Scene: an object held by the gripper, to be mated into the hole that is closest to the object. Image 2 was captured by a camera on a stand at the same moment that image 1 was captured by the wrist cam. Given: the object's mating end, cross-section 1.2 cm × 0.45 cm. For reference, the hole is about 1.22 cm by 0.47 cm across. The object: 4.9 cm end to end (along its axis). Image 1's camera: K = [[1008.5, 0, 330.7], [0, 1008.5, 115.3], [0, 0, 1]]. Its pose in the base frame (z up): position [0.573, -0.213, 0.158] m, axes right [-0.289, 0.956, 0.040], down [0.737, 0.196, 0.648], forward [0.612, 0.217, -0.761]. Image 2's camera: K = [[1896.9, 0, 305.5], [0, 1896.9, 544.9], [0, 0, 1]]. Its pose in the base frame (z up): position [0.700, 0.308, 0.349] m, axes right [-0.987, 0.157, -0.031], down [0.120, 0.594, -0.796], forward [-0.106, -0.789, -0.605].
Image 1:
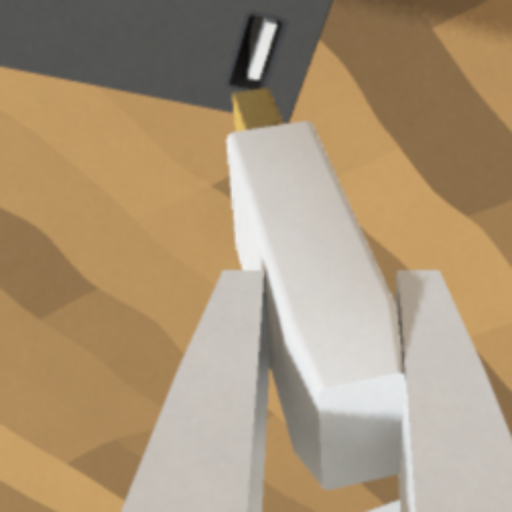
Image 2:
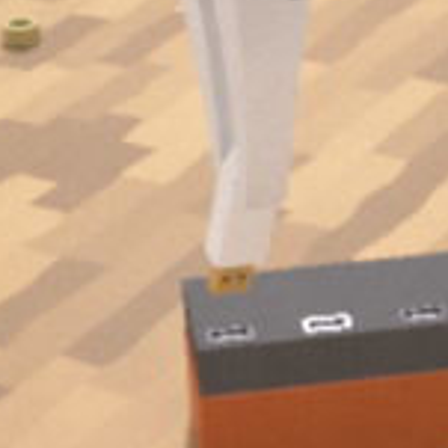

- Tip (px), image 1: (253, 131)
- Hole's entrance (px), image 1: (255, 54)
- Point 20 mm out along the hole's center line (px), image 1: (252, 154)
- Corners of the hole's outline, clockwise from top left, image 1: (249, 14), (284, 21), (261, 91), (228, 84)
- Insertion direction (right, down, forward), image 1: [-0.04, -0.65, 0.76]
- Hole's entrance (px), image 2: (230, 333)
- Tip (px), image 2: (227, 288)
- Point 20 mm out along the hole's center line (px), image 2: (227, 276)
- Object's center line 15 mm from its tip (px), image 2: (236, 248)
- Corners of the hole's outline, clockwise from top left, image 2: (210, 332), (249, 327), (251, 335), (211, 339)
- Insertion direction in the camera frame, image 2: [0.03, 0.80, 0.60]
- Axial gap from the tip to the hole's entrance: 15.8 mm
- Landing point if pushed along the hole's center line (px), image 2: (230, 333)
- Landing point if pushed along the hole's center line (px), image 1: (255, 54)

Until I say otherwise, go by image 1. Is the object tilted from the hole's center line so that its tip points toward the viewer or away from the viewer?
Away

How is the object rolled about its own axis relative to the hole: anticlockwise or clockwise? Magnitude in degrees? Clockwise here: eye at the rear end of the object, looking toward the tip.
16.8° anticlockwise

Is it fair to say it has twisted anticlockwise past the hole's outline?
Yes

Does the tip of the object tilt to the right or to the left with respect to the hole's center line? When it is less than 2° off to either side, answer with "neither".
Left

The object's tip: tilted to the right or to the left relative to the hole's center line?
Left

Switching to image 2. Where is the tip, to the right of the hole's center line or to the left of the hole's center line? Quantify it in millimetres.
0.0 mm
